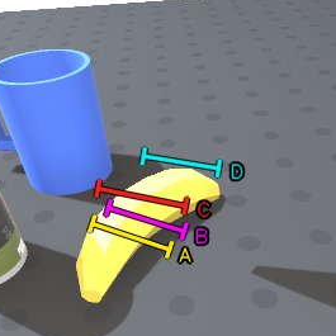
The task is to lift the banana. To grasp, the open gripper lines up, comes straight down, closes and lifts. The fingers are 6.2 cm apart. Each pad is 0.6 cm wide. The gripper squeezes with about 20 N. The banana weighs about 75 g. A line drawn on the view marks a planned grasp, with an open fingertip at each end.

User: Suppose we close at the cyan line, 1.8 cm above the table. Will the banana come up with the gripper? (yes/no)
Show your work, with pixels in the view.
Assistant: Open fingertips: (143, 156) and (218, 168)
Way in: clear.
Between the pads: nothing. They close 1.0 cm to the side of it.
Answer: no
